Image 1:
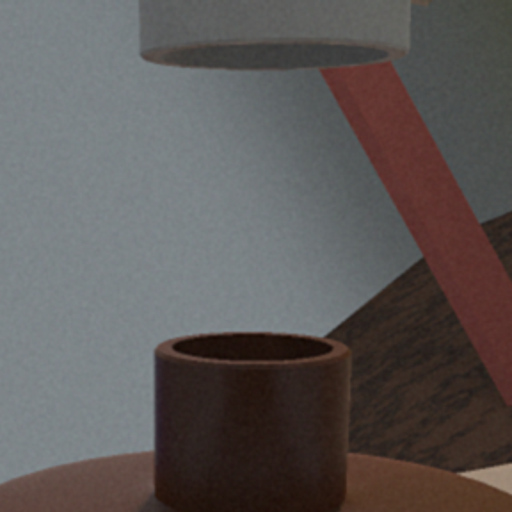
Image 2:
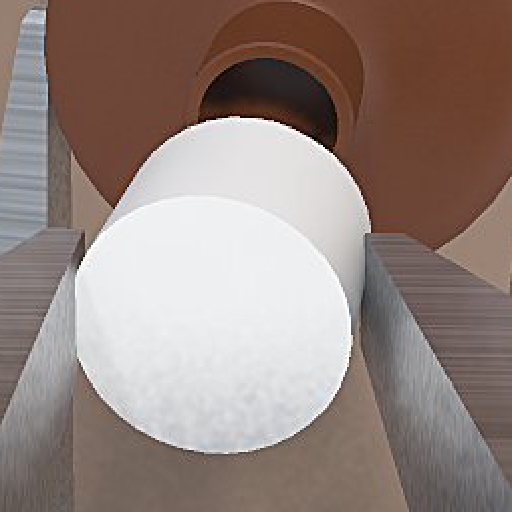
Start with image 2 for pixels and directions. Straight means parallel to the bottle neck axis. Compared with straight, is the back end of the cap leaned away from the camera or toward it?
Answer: Toward the camera
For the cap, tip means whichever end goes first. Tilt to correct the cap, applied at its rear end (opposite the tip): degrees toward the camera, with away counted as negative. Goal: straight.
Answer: -4°
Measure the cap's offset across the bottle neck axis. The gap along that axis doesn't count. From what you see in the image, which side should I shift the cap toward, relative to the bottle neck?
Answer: The left
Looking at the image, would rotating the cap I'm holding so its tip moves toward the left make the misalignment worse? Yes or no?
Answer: No
